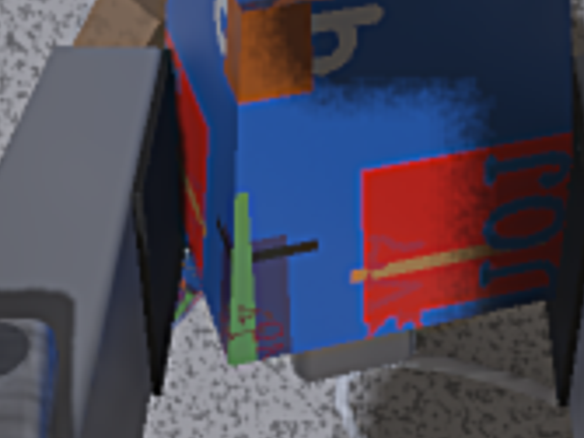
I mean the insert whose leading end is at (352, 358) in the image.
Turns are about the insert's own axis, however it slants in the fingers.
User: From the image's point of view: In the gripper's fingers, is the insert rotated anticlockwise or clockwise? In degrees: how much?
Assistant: anticlockwise, 19 degrees
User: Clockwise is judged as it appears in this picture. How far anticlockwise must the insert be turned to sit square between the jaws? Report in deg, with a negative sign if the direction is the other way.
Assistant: -19
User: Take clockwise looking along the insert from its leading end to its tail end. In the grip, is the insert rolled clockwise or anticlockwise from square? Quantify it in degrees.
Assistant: clockwise, 19 degrees
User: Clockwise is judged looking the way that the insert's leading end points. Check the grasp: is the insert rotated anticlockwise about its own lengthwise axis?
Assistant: yes
